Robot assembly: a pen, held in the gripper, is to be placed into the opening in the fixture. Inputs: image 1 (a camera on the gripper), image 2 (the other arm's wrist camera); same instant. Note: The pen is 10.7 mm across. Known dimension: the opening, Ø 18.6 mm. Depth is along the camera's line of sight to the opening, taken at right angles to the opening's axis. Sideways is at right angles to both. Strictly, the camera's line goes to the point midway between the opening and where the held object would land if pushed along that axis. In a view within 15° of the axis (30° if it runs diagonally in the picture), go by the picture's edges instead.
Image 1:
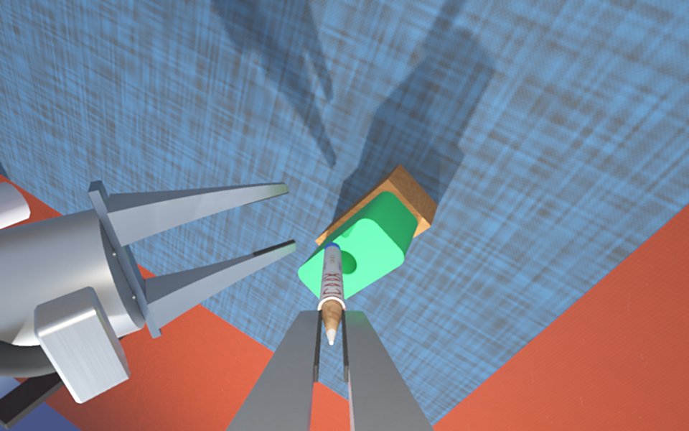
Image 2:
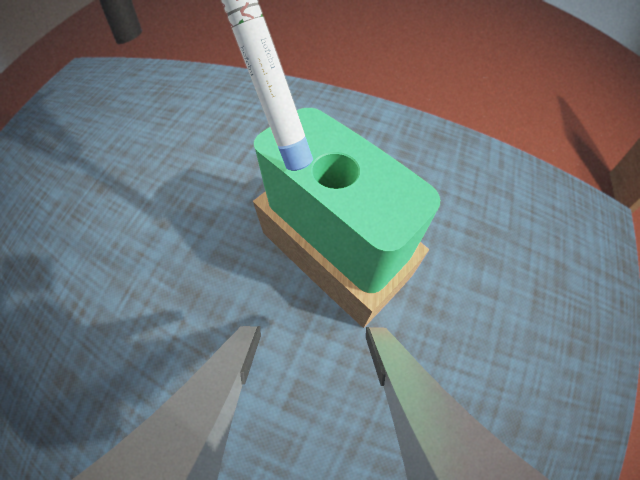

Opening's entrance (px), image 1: (343, 262)
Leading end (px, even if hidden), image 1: (332, 249)
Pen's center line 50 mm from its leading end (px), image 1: (332, 278)
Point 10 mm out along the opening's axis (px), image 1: (337, 271)
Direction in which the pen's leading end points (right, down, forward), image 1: [-0.02, -0.18, 0.98]
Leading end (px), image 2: (300, 165)
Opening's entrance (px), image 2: (335, 169)
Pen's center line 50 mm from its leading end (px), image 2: (252, 37)
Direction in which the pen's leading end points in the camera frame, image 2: [0.29, 0.76, 0.58]
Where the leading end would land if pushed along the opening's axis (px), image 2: (301, 177)
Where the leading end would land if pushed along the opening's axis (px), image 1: (336, 244)
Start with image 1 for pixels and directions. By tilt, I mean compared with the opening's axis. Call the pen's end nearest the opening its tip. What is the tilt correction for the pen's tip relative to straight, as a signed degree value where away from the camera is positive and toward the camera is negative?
-27°
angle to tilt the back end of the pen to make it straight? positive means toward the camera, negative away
-27°
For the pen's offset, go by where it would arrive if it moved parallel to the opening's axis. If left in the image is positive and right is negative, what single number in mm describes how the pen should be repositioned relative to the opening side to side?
-10.6 mm
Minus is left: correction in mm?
10.6 mm
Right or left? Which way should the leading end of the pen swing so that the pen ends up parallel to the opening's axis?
Right
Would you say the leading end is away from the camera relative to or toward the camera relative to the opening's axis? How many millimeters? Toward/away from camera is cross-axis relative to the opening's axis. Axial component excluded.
Toward, 9.3 mm
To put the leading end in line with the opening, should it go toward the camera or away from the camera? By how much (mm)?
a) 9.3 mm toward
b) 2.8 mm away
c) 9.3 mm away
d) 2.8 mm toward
c
